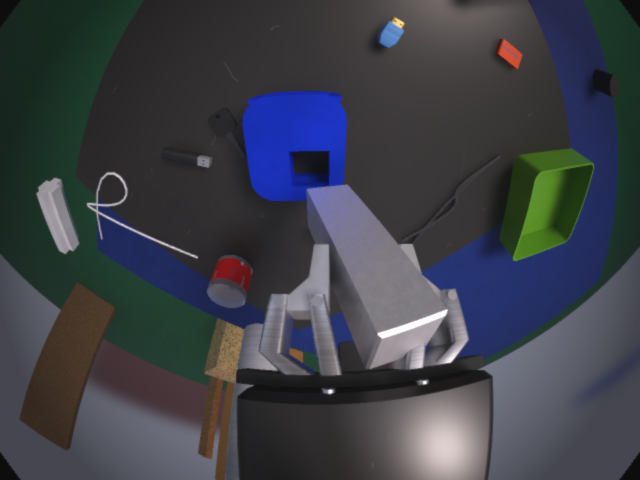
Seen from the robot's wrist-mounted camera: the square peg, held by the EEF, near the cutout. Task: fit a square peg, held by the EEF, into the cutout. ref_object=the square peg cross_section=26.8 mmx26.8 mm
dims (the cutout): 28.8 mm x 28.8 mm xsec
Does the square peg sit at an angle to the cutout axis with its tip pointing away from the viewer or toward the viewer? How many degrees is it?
4.7° away

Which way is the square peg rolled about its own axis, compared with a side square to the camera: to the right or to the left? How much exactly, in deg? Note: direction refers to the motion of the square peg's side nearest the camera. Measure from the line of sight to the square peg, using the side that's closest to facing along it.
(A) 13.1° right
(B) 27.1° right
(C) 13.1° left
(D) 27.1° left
B

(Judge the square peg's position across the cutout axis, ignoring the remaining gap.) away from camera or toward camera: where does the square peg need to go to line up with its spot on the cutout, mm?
toward camera, 12.5 mm

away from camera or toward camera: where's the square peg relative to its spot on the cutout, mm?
away from camera, 12.5 mm

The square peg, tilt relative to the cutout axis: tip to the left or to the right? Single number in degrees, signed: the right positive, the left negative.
-14.3

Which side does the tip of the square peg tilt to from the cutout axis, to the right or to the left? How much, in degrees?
14.3° left
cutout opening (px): [309, 169]
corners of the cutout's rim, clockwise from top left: [288, 151], [329, 151], [329, 186], [291, 186]
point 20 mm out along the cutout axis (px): [308, 181]
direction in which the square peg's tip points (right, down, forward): [-0.25, -0.58, 0.78]
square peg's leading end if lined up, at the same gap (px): [308, 187]
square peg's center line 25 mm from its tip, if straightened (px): [327, 227]
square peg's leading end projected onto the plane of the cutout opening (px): [325, 184]
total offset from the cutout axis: 17.5 mm
